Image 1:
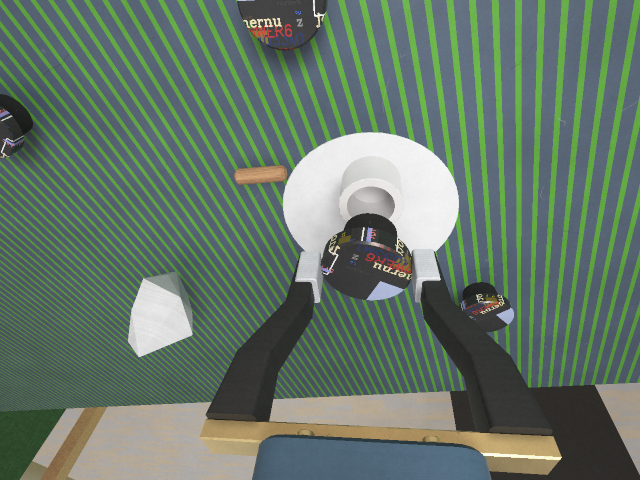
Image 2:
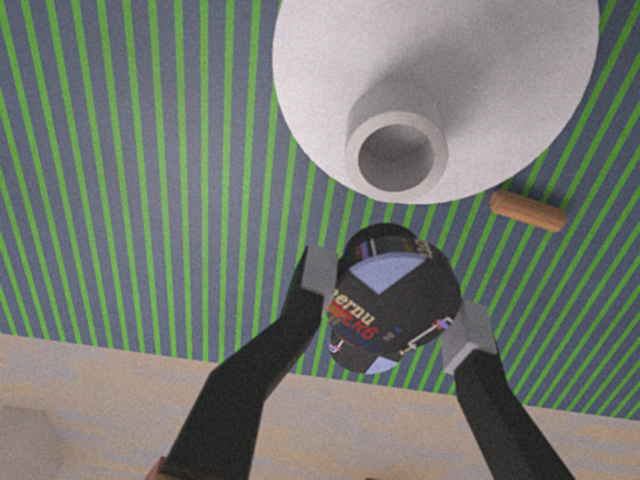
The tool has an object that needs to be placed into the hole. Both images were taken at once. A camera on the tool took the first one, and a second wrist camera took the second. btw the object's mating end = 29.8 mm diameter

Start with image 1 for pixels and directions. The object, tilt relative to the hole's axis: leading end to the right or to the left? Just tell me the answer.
Right

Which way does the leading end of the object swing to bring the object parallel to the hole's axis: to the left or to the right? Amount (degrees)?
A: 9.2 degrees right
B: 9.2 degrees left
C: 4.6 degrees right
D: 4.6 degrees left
D

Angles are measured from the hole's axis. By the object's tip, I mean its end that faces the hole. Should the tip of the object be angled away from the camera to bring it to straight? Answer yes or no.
yes

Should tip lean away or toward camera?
away

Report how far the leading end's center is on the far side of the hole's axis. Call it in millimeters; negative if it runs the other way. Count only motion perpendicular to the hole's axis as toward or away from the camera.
-14.9

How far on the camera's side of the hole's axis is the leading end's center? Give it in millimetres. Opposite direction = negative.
+14.9
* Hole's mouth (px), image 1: [370, 206]
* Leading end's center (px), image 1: [370, 233]
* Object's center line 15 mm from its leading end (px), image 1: [367, 254]
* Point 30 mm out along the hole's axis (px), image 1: [370, 237]
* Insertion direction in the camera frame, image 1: [0.12, -0.64, 0.76]
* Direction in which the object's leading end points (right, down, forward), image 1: [0.19, -0.69, 0.70]
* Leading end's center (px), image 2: [382, 255]
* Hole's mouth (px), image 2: [395, 159]
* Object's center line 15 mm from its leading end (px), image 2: [388, 282]
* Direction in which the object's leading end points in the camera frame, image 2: [-0.04, -0.59, 0.81]
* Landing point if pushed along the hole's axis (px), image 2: [378, 188]
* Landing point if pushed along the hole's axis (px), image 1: [370, 186]

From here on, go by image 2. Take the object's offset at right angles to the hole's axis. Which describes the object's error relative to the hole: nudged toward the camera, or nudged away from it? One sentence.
It's nudged away from the camera.

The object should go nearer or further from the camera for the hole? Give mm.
Nearer, 12.7 mm.
